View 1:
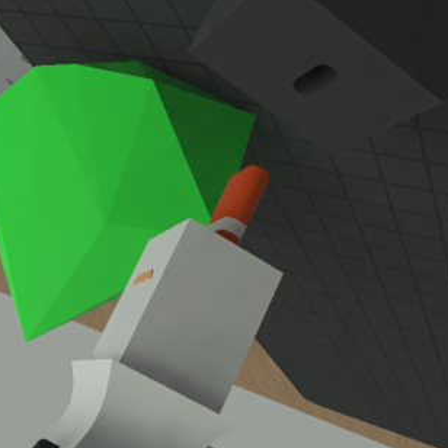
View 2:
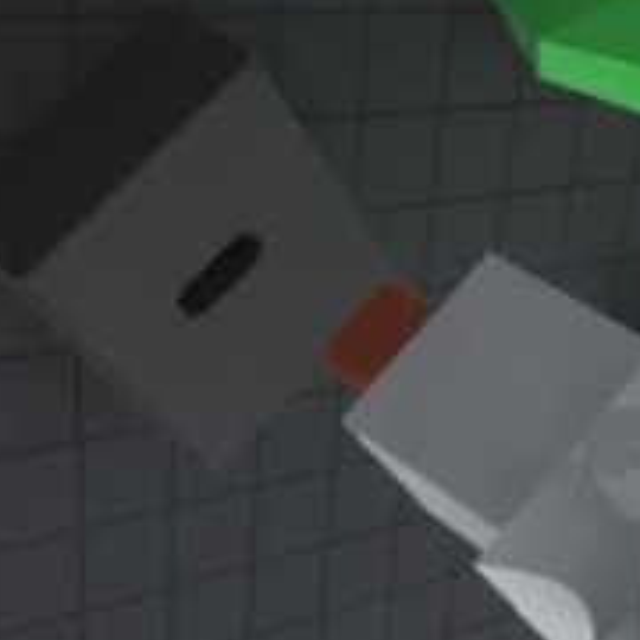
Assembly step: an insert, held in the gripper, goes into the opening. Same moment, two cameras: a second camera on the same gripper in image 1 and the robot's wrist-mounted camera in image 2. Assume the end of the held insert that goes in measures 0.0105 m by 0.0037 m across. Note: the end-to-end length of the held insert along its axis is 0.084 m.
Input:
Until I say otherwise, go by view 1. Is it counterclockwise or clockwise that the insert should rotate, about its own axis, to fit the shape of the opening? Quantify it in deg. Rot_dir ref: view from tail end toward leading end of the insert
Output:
3° clockwise

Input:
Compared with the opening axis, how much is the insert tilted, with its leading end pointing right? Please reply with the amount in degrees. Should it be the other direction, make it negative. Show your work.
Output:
Leading end at [250, 176]
30 mm back along its center line: [168, 346]
If it were straight, that would be at [167, 345]
The difference has a component of 2.0 px right
At about 6.76 px/mm, that's 2.0 / 6.76 = 0.3 mm
Its tail end leans asin(0.3 / 30) = 1° that way, so its leading end points left
Final answer: -1

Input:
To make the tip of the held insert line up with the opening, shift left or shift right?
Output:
right

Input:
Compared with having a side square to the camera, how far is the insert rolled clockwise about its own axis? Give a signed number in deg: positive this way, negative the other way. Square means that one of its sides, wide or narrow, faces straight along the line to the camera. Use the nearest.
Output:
16

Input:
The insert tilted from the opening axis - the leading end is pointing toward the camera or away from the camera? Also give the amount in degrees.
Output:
1° toward

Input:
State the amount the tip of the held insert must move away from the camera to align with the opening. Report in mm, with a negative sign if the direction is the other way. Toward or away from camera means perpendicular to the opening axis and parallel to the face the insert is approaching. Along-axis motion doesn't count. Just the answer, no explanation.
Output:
-3.6

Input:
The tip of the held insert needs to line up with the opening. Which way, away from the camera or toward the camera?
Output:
toward
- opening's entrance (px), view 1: [314, 80]
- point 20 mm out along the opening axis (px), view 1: [263, 184]
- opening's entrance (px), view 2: [220, 275]
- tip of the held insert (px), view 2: [363, 326]
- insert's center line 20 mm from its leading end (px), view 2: [498, 412]
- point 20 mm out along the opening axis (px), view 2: [338, 358]
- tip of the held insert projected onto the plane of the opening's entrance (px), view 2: [256, 253]
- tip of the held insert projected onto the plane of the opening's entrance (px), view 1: [295, 85]
